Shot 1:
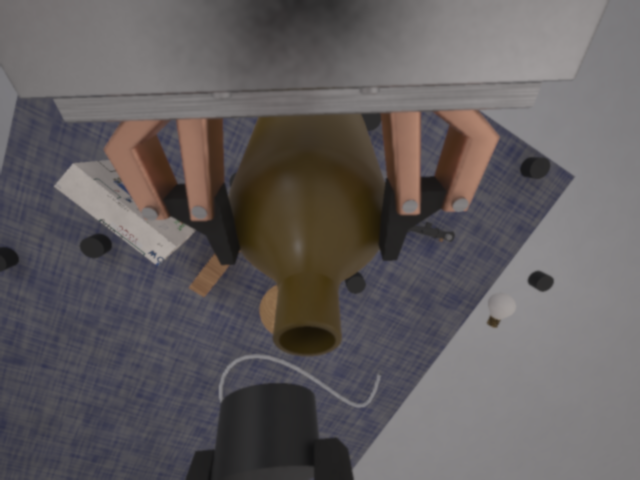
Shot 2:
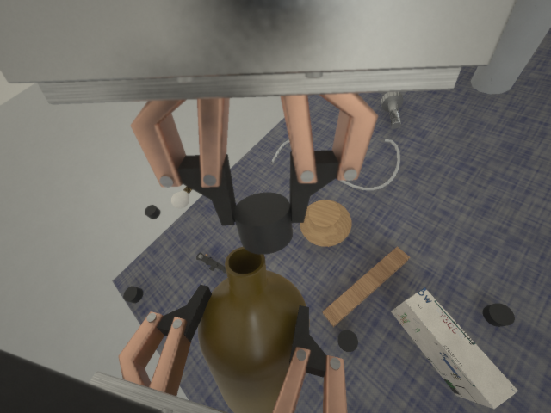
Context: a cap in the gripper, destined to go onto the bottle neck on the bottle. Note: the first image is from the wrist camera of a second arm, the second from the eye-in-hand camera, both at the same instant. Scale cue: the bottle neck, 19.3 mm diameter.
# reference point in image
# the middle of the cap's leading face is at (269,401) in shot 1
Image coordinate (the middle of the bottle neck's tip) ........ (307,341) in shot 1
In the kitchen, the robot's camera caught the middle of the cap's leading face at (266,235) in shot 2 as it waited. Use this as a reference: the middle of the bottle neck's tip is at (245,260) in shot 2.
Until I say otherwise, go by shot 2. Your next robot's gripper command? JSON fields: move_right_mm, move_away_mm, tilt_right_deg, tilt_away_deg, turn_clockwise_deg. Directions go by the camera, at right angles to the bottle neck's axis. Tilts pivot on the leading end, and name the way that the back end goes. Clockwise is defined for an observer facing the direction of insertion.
{"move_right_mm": -11.2, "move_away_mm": -1.4, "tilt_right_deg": 5, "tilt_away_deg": -3, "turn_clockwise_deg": 0}

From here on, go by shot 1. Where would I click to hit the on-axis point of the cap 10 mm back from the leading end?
(268,448)

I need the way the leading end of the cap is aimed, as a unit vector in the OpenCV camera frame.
[-0.12, -0.68, 0.73]

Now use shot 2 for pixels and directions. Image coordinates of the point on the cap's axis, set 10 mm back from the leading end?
(263,218)

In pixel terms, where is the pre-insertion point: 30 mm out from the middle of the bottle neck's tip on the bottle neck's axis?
(237,211)

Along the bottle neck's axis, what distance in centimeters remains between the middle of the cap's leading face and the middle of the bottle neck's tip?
1.32 cm

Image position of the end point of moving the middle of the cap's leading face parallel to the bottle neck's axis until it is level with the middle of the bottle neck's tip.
(268,255)

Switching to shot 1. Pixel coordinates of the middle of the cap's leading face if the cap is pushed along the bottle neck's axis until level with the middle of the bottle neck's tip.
(274,351)
